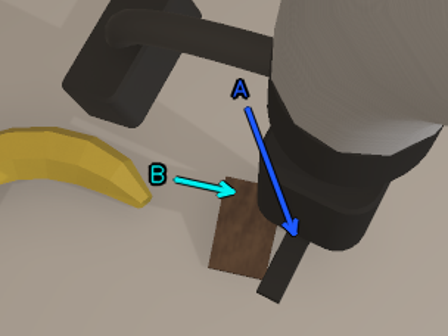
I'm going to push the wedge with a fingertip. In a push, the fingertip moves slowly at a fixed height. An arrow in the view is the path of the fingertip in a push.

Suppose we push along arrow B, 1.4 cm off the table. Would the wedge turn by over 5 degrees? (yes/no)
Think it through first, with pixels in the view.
The push goes from (176, 179) to (232, 191).
In the view, it goes mostly right.
The center of mass is at (248, 220).
The push's line passes above the center of mass.
Pushing right, above the center of mass, turns it clockwise.
Answer: yes
